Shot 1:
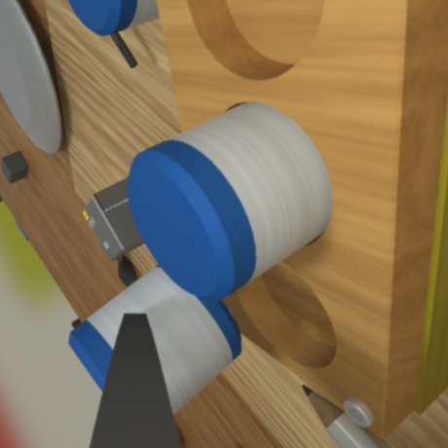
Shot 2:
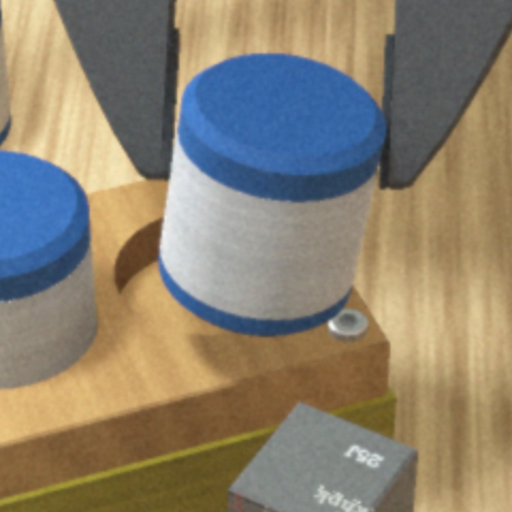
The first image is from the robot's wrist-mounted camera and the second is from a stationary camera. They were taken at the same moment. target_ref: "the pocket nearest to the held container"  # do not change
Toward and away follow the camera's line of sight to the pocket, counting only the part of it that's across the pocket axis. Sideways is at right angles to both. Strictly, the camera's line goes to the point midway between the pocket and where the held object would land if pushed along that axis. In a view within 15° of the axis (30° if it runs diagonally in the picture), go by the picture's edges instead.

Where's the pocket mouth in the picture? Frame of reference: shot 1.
(278, 308)
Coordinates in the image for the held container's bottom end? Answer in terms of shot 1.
(203, 303)
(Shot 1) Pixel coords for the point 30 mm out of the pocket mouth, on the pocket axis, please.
(186, 375)
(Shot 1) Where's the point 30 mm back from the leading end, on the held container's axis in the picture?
(118, 374)
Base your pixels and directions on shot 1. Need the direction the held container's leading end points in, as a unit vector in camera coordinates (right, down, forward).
[0.78, -0.55, 0.29]
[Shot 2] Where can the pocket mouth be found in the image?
(209, 269)
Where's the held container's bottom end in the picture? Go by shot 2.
(253, 281)
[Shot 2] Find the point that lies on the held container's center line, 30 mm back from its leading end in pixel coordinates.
(280, 133)
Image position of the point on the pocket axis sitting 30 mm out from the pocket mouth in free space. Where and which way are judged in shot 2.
(207, 133)
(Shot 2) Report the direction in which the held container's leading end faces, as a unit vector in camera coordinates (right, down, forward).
[-0.11, 0.75, 0.66]
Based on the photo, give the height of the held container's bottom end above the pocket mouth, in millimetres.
10.9 mm
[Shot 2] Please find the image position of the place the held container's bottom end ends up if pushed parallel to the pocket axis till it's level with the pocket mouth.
(253, 329)
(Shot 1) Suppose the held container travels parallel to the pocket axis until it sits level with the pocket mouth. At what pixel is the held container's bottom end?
(233, 284)
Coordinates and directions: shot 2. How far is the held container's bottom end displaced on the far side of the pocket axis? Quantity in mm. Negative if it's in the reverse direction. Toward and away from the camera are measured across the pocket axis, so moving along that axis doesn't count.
-15.6
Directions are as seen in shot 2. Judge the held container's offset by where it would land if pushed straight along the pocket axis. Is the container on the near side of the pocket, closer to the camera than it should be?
Yes
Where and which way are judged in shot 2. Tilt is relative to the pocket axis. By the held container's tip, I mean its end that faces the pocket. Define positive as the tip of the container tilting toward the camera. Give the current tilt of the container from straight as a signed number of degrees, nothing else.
3
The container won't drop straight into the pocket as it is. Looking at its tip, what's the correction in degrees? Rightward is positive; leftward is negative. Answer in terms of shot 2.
+8°
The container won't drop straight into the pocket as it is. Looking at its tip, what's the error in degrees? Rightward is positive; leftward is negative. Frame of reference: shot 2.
-8°
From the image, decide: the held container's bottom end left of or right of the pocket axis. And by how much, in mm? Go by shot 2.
right, 7.6 mm
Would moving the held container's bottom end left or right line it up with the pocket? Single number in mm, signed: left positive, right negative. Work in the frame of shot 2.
7.6
